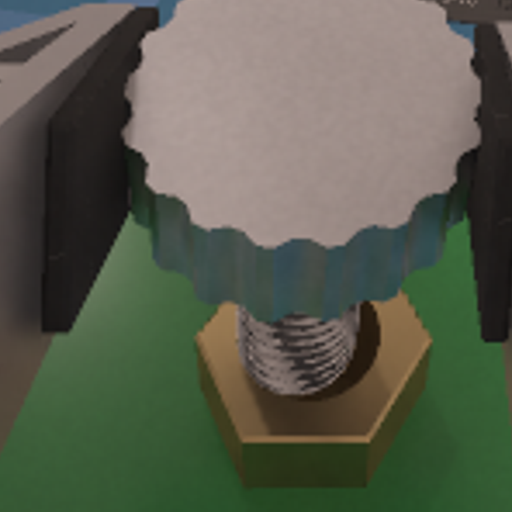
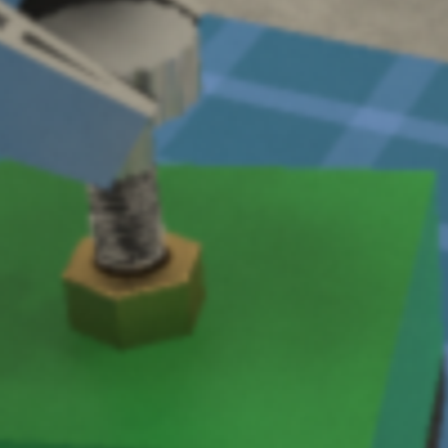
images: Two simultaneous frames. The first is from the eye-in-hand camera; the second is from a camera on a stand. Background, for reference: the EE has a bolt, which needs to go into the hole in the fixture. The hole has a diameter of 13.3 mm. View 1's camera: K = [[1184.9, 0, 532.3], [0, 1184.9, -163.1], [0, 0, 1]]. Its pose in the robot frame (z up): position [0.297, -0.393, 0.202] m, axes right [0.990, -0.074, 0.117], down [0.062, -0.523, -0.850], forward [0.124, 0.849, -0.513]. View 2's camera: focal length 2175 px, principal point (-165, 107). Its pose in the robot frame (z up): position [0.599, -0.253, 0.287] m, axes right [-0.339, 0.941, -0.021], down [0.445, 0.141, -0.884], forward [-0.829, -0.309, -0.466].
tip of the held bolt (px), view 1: (297, 341)
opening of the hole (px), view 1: (315, 335)
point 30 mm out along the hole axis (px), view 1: (319, 160)
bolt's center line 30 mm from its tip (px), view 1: (305, 162)
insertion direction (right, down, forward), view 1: [-0.13, 0.77, 0.63]
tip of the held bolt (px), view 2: (129, 251)
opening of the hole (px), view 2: (131, 258)
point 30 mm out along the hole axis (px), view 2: (113, 96)
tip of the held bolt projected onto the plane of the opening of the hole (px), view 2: (129, 253)
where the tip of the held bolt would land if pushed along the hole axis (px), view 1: (297, 342)
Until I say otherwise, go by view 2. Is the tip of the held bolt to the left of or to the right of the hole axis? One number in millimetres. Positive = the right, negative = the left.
-0.2
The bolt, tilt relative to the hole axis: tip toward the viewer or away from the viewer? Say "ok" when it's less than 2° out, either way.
ok
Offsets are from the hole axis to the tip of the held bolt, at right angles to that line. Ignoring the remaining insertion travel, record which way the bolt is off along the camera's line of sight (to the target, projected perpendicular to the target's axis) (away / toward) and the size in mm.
Away, 1.8 mm
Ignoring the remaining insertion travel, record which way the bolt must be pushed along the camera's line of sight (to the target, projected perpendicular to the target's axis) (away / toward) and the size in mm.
Toward, 1.8 mm
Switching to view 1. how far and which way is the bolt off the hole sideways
1.7 mm left
